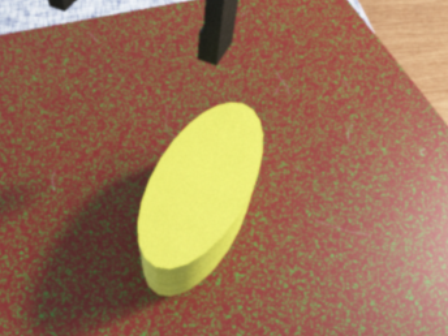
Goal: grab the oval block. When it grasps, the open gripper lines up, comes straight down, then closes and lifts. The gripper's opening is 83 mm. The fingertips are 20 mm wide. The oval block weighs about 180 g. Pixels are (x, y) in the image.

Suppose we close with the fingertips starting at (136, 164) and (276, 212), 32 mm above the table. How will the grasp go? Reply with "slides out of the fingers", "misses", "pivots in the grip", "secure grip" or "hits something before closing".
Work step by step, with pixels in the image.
Way in: clear.
The fingers overlap it by 9 mm from their tips.
Width at the pads: 51 mm
Once gripped, the pads press on it head-on.
Weight: about 180 g
Center of mass: (201, 196), 1 mm horizontally from the middle of where it's gripped
The pads can hold that.
Answer: secure grip
